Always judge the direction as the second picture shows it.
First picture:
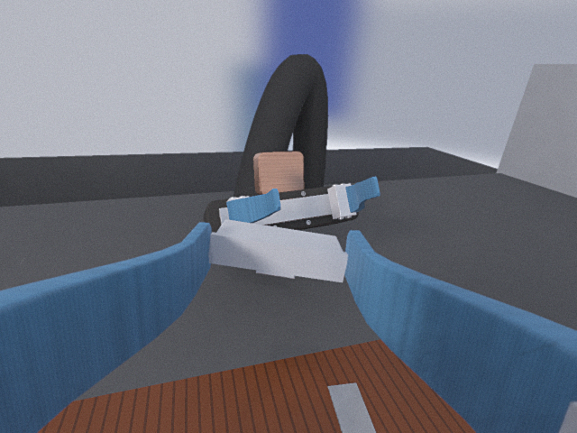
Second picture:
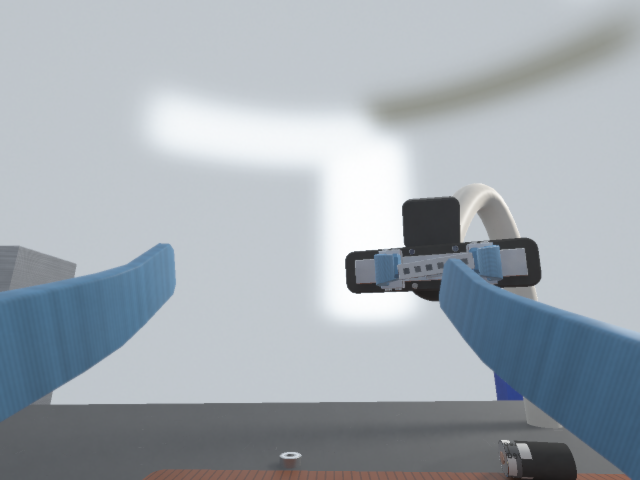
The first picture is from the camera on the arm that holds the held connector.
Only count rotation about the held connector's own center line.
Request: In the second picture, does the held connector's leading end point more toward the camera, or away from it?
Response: toward
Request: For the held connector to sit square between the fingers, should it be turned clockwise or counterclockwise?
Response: clockwise
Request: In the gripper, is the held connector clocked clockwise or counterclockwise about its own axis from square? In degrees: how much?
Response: counterclockwise, 6°
